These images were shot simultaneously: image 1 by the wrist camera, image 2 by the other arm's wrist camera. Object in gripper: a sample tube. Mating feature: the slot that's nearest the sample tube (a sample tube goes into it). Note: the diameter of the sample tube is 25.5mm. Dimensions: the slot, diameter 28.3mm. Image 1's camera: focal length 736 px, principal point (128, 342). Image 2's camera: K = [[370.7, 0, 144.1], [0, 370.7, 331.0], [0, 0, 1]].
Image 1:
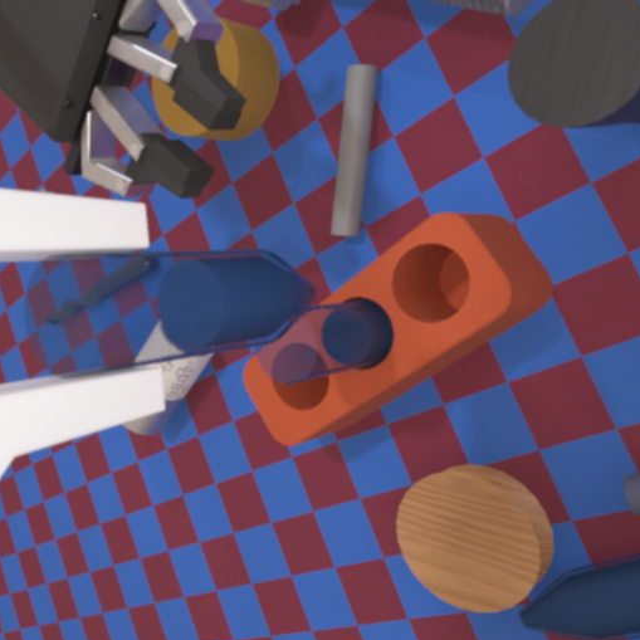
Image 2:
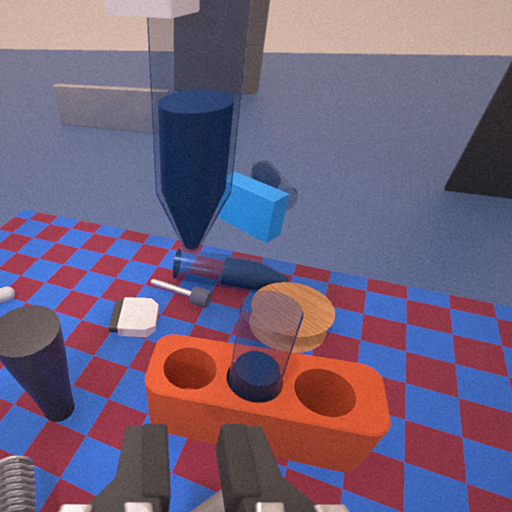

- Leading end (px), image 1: (306, 292)
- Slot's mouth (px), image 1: (429, 283)
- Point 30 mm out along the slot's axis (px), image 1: (387, 287)
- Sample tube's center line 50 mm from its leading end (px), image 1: (187, 304)
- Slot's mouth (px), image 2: (189, 367)
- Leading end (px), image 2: (191, 247)
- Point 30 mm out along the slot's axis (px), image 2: (190, 329)
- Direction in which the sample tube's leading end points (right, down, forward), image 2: [0.07, 0.68, 0.73]
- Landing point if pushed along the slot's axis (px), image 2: (188, 368)
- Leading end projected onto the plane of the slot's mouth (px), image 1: (429, 280)
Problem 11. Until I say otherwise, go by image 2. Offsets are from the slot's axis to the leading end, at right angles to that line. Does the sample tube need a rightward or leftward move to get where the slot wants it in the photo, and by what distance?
Rightward, 1 mm
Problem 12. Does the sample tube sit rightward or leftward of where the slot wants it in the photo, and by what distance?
Leftward, 1 mm
